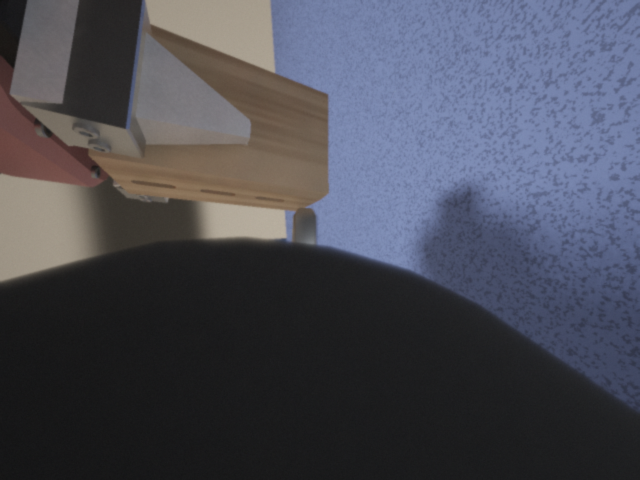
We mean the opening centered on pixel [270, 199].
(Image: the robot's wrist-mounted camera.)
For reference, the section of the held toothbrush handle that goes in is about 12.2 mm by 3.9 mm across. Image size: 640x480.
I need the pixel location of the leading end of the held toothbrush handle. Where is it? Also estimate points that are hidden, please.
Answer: (305, 208)
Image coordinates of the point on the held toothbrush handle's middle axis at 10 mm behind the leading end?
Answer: (305, 229)
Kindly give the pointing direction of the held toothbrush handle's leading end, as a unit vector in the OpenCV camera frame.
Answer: [0.03, -0.99, 0.15]
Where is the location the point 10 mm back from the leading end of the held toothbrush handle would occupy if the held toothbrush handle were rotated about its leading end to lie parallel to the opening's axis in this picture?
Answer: (305, 229)
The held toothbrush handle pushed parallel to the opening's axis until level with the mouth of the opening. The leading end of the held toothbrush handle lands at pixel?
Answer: (306, 203)
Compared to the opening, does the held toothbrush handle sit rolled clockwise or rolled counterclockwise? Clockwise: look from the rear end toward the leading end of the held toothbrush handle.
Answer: Counterclockwise
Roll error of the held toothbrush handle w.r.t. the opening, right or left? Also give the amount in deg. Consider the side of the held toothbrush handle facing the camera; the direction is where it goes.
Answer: 20° left
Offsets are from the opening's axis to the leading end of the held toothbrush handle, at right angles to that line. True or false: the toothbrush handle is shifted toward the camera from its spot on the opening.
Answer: False
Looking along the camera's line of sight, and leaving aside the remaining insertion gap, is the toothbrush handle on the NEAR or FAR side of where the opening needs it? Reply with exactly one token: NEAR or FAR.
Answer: FAR
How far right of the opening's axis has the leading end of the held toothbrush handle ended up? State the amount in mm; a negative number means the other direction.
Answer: +16.4
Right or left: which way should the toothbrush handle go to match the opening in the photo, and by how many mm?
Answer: Left, 16.4 mm
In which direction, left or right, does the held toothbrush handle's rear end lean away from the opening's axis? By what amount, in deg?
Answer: 2° left
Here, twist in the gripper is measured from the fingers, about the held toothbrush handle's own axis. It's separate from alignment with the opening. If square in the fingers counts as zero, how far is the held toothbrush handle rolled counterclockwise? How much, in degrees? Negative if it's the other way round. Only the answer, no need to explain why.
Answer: -6
